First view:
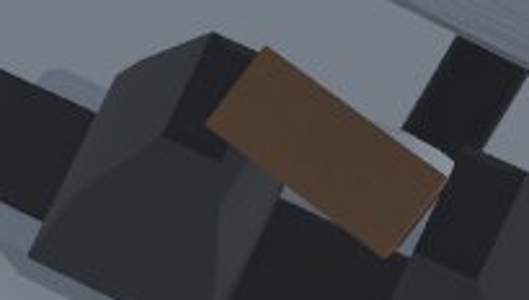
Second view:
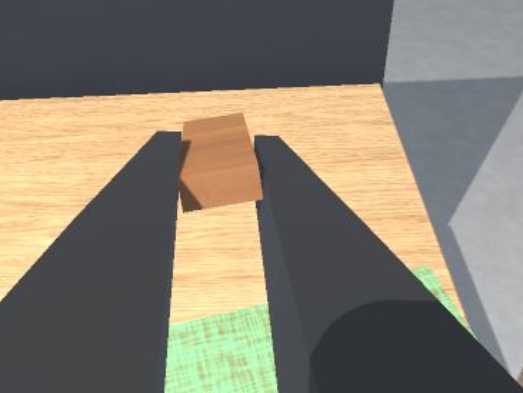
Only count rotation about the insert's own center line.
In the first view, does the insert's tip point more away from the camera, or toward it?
toward
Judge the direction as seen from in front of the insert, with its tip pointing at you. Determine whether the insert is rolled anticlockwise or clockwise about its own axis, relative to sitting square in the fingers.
clockwise
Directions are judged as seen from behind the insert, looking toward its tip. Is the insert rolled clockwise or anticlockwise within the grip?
anticlockwise
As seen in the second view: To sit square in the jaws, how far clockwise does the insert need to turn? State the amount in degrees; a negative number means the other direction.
12
